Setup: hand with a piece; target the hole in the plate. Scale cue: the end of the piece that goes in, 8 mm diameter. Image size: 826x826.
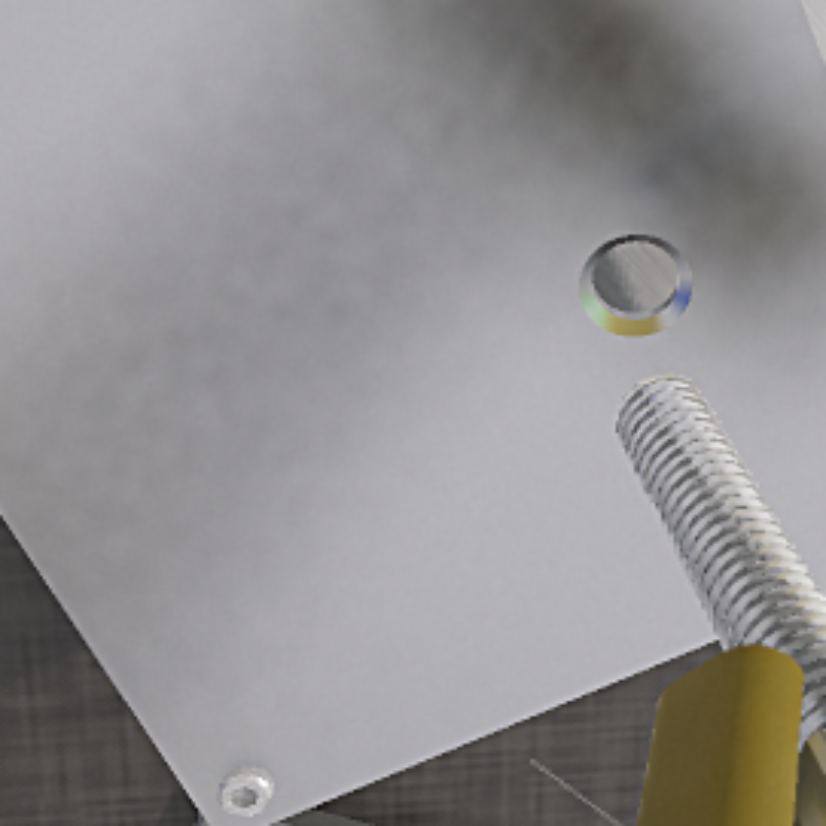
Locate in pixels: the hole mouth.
(636, 286)
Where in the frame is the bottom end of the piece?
(657, 411)
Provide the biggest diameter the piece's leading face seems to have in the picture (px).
93 px
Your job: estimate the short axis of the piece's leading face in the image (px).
70 px
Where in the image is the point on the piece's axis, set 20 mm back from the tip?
(738, 557)
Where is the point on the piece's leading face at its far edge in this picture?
(657, 448)
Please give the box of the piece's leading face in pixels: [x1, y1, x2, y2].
[613, 372, 700, 449]
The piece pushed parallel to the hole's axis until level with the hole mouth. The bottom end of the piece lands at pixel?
(650, 284)
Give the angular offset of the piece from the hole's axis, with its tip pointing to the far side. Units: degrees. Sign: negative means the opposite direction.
-6
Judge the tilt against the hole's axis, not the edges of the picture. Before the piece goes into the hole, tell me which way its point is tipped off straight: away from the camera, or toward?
Toward
